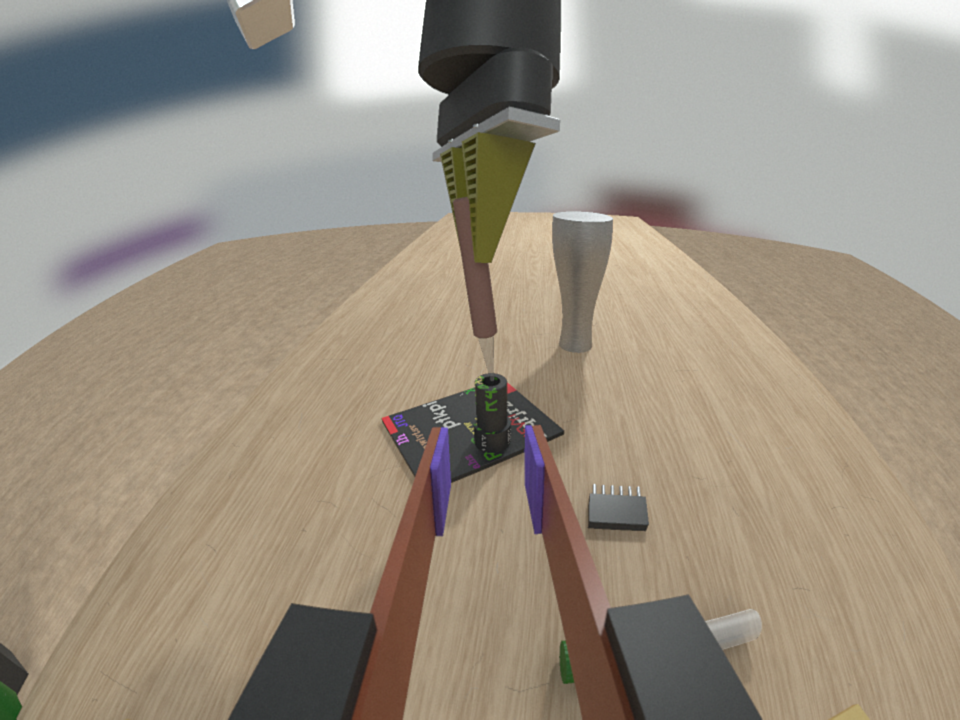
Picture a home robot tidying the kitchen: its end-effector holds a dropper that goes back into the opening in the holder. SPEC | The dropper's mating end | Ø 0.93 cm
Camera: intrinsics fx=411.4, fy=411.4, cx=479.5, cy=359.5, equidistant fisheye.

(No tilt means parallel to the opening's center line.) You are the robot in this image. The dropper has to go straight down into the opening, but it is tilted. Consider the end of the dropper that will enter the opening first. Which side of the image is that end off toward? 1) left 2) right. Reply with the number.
2

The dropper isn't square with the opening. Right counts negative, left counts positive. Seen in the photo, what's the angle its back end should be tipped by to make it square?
-6°

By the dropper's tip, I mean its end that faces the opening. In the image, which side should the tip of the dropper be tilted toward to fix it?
Left

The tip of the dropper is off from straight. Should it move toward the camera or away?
away

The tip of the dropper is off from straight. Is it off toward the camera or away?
toward

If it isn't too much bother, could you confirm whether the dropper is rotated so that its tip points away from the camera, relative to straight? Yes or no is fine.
No
